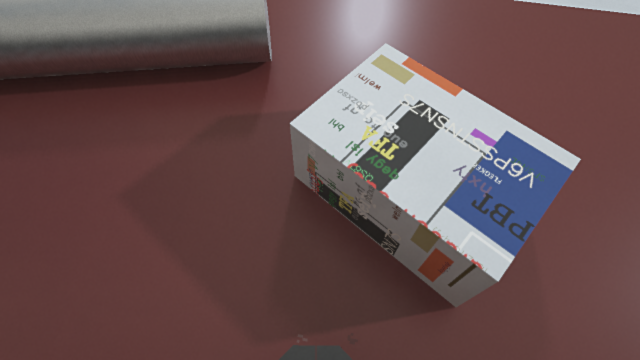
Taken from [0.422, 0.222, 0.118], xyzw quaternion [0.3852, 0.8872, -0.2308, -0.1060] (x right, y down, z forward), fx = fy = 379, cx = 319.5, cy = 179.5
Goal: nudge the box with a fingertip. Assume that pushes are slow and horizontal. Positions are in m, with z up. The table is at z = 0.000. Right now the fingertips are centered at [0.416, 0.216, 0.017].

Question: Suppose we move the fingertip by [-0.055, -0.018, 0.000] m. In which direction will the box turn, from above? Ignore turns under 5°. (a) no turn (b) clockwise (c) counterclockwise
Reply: b
